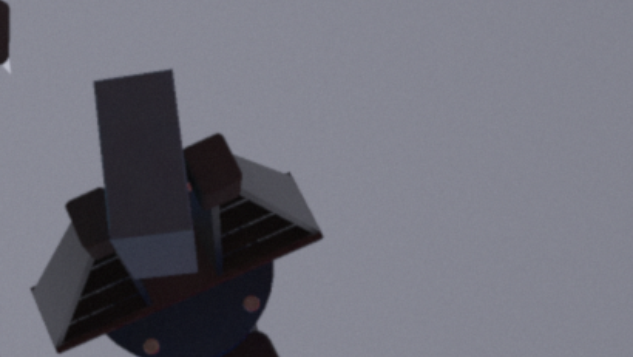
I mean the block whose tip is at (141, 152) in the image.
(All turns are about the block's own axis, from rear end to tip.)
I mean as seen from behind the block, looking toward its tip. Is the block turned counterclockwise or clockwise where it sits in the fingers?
Counterclockwise
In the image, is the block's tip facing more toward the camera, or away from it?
Toward
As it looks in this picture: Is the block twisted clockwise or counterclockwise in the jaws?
Clockwise
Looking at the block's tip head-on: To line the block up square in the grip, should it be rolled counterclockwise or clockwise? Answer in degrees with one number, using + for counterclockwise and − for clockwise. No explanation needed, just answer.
18
